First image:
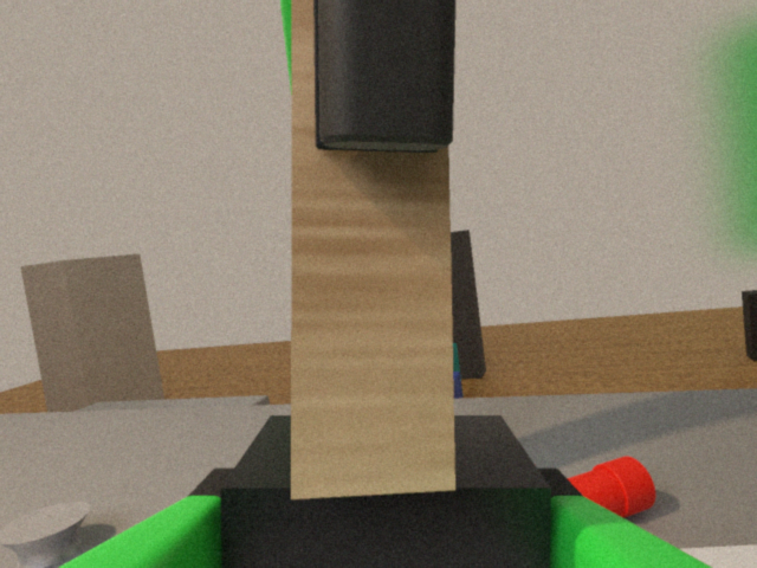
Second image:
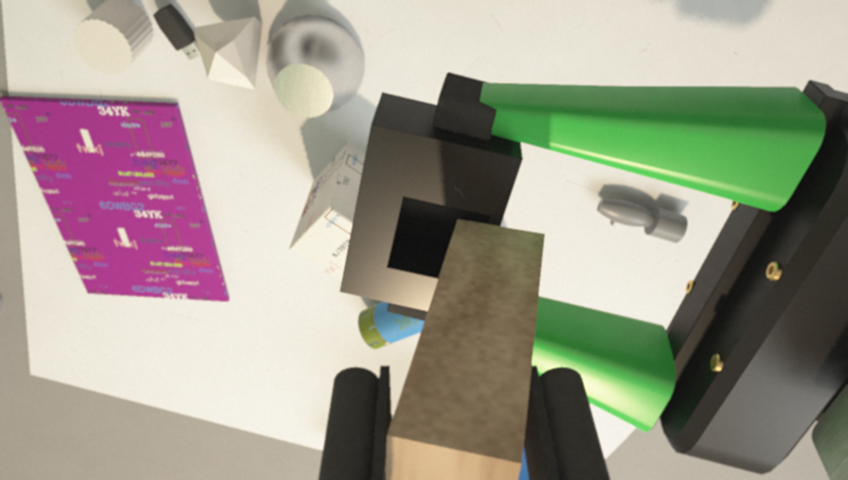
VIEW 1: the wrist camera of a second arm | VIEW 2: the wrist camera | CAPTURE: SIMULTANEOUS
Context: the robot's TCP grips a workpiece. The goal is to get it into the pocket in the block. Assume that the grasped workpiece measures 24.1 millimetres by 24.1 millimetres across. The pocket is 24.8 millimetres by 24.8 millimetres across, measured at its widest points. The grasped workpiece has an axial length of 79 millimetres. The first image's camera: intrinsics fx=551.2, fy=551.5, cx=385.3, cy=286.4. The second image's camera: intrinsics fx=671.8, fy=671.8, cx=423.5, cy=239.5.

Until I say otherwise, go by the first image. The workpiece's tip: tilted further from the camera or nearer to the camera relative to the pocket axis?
Nearer

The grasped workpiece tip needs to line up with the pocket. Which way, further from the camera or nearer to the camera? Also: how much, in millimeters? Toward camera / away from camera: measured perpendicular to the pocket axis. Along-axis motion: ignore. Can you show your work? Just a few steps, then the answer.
The first image: tip at [365, 473], pocket at [370, 452]
The second image: tip at [495, 262], pocket at [436, 242]
Let g be the gap along the axis, d the offset away from the first image's camera, and s the offset to the right in the first image
s ≈ -0.9 mm
In the first image it looks -3.2 mm out along the axis: 0.94 g + 0.35 d = -3.2
In the second image it looks 17.1 mm across the axis (right is positive): -0.99 d + 0.11 s = 17.1
Solving: g = 3.1 mm, d = -17.4 mm
So: 17.4 mm further

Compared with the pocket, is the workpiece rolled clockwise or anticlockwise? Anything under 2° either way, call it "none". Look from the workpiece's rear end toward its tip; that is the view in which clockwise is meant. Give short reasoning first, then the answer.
Across its tip, its midline runs from [292, 476] to [436, 469]
Matched to the pocket, that would run from [293, 473] to [437, 472]
So it's rolled about 8° anticlockwise
So: Anticlockwise

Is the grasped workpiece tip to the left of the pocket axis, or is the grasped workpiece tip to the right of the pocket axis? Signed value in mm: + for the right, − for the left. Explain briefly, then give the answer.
Tip at [365, 473], pocket at [370, 452]
Gap along the axis ≈ 3.1 mm
Pushed straight in, it lands at [365, 491]
Its miss has a component of 4.8 px to the left
Scale that way ≈ 5.47 px/mm
Offset = 4.8 / 5.47 = 0.9 mm
So: -0.9

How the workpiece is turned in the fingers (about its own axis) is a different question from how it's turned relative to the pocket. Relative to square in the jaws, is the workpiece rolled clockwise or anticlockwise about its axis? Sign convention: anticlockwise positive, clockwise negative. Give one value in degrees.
-4
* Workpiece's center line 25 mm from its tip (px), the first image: [364, 322]
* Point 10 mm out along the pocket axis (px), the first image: [370, 403]
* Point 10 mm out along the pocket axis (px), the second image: [435, 262]
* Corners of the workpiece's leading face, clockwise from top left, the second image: [457, 219], [545, 233], [531, 303], [450, 289]
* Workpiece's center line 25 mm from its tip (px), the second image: [484, 316]
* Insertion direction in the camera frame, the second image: [0.07, -0.54, 0.84]
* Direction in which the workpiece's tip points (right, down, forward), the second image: [0.20, -0.51, 0.83]
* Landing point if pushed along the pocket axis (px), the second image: [495, 256]
